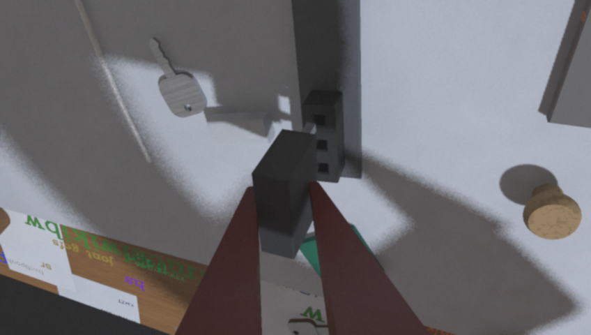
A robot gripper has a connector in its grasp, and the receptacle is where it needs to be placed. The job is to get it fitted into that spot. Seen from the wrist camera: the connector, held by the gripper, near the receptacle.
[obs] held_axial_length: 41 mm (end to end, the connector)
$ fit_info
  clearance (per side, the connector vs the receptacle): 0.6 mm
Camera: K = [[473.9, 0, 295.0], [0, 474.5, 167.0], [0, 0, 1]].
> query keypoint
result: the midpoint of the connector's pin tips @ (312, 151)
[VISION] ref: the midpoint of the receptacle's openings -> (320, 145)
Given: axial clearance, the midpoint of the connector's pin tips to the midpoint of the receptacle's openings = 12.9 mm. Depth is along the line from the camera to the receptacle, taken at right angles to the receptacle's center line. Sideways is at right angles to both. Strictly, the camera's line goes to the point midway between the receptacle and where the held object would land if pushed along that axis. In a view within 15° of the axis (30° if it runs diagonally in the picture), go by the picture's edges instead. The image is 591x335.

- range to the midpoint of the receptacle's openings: 20.6 cm
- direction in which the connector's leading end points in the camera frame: [0.35, -0.59, 0.73]
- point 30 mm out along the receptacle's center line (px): (301, 185)
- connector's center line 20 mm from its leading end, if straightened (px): (298, 179)
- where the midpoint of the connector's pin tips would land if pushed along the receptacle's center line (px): (320, 135)
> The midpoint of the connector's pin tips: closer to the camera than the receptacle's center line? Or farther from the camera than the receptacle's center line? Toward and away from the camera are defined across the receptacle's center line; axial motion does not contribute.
closer
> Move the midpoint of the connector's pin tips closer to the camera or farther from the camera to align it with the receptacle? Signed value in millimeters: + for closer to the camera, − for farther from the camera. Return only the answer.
-4.4
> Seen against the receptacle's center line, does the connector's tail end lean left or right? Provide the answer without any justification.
left
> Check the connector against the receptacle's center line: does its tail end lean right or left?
left
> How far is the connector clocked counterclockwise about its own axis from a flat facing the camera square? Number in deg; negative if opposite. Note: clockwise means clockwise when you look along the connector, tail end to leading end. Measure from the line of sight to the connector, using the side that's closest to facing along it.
25
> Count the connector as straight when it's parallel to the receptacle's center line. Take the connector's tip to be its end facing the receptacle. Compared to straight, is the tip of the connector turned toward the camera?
Yes
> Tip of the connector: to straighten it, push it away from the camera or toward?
Away
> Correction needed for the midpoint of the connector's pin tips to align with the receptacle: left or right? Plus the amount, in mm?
2.0 mm right
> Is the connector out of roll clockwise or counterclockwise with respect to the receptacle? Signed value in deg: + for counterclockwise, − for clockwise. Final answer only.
-4
